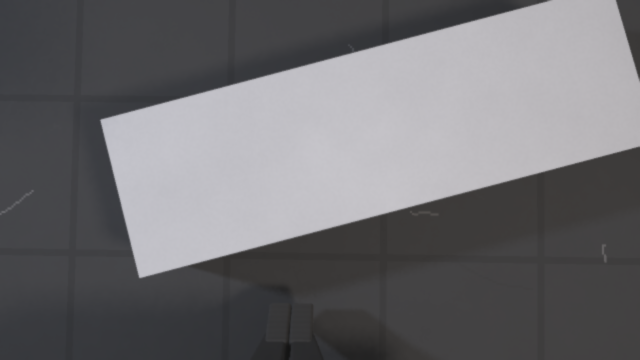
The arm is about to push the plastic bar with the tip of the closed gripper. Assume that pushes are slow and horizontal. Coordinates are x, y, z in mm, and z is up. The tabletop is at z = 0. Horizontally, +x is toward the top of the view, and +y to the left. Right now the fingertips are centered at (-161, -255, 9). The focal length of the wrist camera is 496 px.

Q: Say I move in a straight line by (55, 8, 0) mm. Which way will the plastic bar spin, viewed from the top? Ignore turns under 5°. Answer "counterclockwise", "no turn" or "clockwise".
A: clockwise
